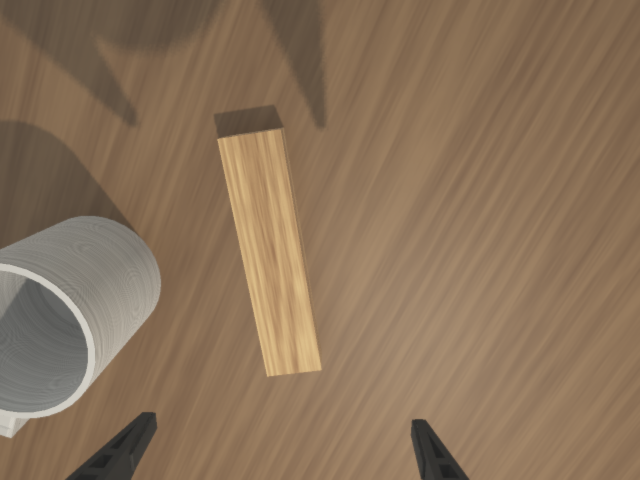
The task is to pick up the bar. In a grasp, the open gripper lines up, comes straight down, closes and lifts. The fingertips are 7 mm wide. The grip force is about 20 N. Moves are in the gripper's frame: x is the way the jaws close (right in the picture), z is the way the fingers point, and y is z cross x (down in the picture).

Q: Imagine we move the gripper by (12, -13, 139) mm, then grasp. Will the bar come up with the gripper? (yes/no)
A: no

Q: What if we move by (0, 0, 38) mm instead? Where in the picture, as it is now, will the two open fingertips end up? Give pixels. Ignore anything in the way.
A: (188, 361) and (396, 366)

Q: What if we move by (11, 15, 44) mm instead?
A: (218, 383) and (416, 388)

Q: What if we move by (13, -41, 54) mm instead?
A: (221, 262) and (426, 265)

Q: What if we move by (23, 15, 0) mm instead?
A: (221, 455) and (471, 462)

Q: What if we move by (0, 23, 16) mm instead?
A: (176, 442) and (400, 448)

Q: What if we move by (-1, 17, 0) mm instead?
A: (158, 458) and (405, 465)

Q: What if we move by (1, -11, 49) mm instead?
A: (197, 328) and (398, 332)
